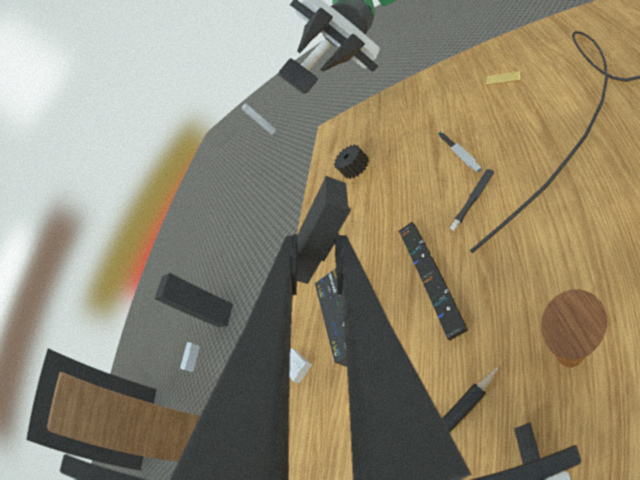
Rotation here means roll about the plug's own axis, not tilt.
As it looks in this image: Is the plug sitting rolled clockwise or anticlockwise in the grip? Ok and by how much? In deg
23° clockwise
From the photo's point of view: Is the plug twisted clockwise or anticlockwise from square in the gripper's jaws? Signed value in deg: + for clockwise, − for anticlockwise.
23
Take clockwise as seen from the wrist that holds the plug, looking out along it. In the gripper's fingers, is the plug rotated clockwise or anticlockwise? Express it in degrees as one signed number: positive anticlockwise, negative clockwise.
-23
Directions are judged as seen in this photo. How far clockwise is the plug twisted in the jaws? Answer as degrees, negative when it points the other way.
23
